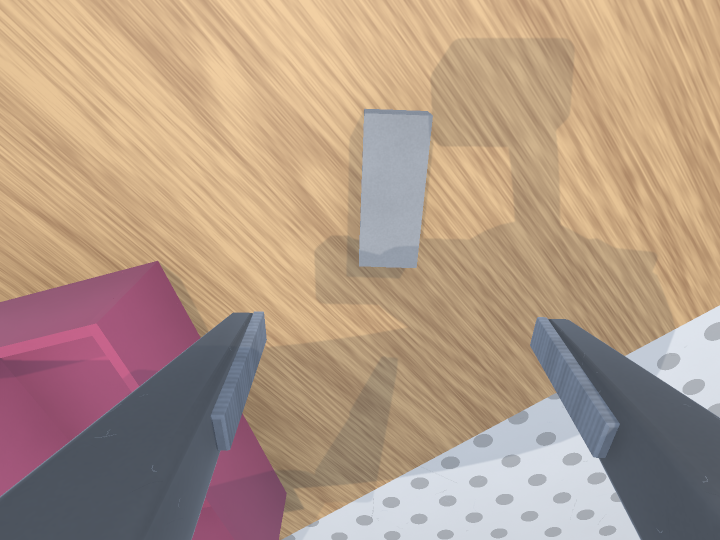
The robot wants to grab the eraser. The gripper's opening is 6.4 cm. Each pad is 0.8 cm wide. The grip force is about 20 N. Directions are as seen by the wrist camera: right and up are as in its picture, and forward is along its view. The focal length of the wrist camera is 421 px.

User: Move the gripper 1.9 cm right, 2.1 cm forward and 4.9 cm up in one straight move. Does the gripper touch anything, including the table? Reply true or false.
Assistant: false

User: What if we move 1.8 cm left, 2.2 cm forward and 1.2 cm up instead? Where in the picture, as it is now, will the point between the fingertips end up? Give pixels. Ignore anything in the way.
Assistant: (329, 277)

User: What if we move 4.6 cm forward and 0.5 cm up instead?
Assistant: (387, 294)

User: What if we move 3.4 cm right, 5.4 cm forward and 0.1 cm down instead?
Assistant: (477, 309)

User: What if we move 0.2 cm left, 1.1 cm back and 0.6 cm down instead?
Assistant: (393, 361)

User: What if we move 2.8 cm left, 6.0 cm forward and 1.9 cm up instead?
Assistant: (310, 257)

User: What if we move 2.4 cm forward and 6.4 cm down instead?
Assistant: (391, 532)
